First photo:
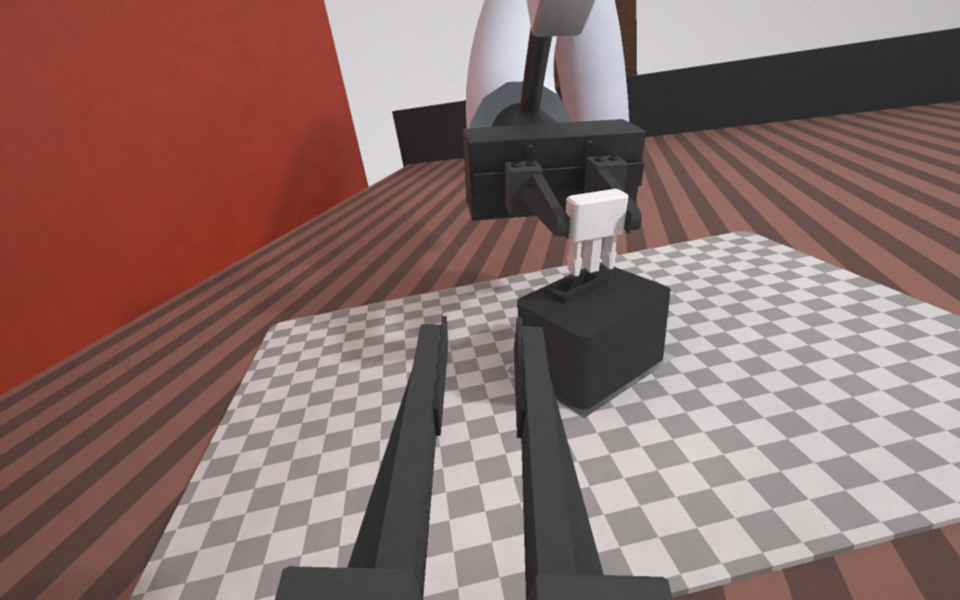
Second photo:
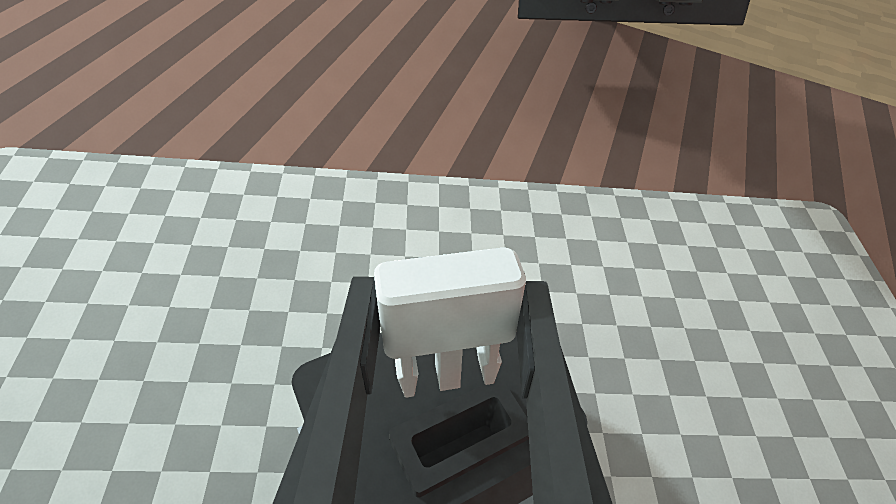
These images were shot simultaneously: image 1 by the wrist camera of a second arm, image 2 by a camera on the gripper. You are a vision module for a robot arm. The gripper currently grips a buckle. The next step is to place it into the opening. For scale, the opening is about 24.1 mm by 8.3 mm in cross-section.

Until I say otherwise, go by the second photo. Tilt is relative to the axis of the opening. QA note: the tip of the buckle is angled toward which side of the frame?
Right

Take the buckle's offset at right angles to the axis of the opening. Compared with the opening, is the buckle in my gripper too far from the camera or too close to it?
It's too far from the camera.

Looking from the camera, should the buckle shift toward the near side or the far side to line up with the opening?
Near side

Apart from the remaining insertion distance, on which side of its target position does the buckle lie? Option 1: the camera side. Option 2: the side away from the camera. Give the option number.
2

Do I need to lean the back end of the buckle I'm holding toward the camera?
Yes.

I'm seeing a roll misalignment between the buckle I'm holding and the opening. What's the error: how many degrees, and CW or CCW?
17.7° CW

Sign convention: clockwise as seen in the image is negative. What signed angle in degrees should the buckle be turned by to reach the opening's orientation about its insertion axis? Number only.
17.7

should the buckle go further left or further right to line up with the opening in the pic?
further right

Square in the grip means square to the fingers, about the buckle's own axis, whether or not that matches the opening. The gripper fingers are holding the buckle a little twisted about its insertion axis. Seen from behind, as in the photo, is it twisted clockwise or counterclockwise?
Counterclockwise

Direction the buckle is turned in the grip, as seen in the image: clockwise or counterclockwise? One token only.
counterclockwise

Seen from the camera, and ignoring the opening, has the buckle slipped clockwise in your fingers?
No
